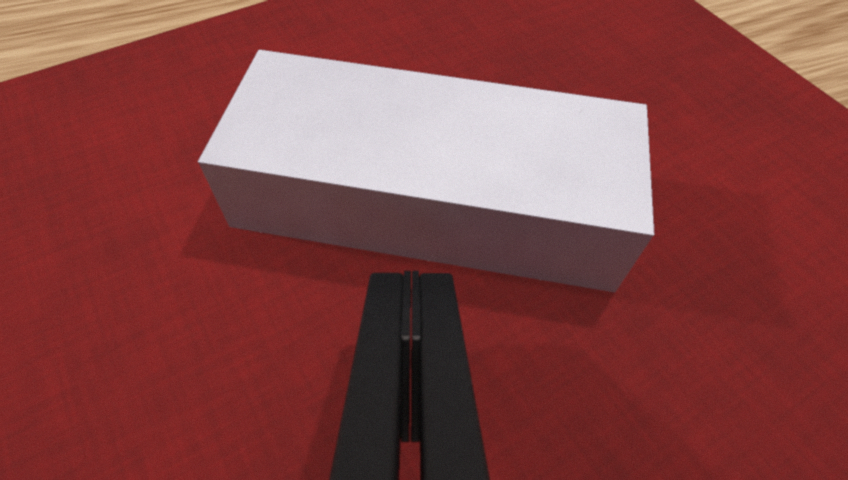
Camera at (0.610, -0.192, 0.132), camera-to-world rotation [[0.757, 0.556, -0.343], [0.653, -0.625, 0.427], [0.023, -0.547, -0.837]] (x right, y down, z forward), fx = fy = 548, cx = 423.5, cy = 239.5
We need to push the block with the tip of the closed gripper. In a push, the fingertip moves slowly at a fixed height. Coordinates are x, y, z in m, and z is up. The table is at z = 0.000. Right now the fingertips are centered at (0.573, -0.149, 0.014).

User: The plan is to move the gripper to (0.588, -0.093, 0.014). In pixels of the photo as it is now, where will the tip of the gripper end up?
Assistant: (590, 206)

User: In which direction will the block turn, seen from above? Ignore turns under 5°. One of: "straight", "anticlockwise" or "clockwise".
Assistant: anticlockwise

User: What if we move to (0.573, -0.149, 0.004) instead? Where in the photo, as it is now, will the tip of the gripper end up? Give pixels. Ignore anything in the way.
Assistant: (410, 330)

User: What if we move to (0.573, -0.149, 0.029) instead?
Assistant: (411, 281)

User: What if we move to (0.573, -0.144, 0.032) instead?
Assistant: (428, 259)
